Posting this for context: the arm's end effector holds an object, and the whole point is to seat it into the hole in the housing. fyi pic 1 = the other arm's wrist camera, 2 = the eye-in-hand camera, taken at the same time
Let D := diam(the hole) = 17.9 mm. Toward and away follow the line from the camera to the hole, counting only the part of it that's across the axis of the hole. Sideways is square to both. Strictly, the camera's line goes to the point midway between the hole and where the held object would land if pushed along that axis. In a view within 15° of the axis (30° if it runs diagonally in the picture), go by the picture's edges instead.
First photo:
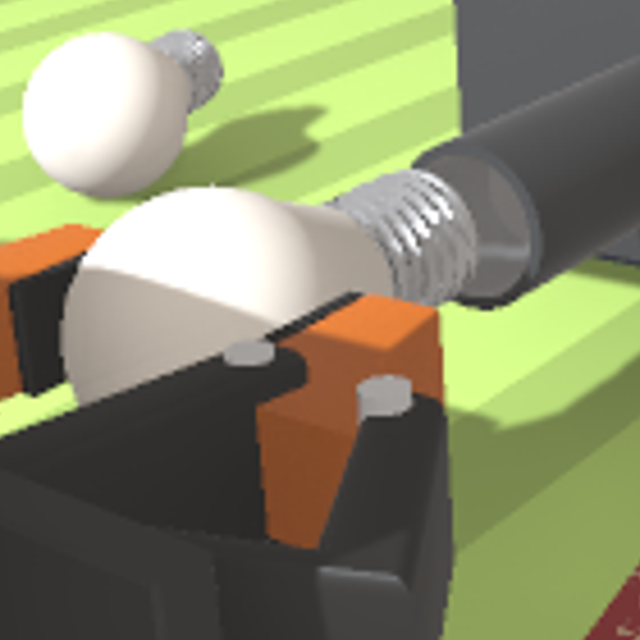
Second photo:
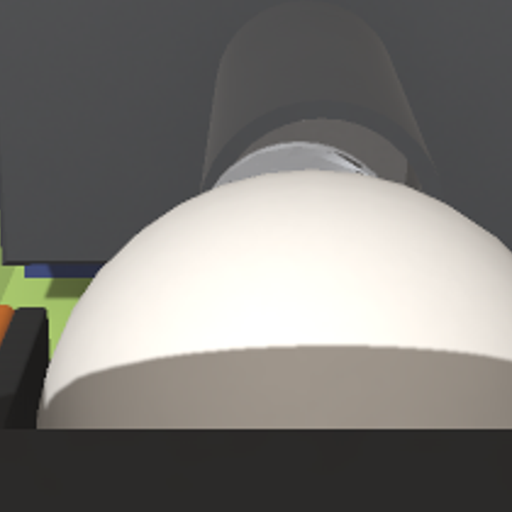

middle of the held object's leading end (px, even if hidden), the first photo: (424, 234)
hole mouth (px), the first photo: (468, 227)
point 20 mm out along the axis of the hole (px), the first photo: (363, 279)
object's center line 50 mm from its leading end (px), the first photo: (118, 382)
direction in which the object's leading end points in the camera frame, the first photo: [0.67, -0.25, 0.70]
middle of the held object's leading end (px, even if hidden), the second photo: (298, 236)
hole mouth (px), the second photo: (321, 220)
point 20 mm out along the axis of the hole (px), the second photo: (331, 308)
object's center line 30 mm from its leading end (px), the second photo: (309, 396)
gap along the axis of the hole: 6 mm
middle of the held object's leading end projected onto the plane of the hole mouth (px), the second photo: (296, 213)
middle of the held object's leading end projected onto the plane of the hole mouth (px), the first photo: (453, 219)
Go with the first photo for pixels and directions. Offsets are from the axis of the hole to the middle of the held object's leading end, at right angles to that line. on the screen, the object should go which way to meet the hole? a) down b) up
a
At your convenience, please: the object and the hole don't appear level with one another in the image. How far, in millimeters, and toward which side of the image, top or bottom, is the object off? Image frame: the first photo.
Toward the top, 2 mm
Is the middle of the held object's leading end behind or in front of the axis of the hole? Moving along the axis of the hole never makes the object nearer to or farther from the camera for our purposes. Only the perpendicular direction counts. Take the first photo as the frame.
behind
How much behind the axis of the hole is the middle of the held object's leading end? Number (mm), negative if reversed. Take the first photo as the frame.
+1
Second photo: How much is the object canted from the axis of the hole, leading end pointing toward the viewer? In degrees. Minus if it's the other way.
0
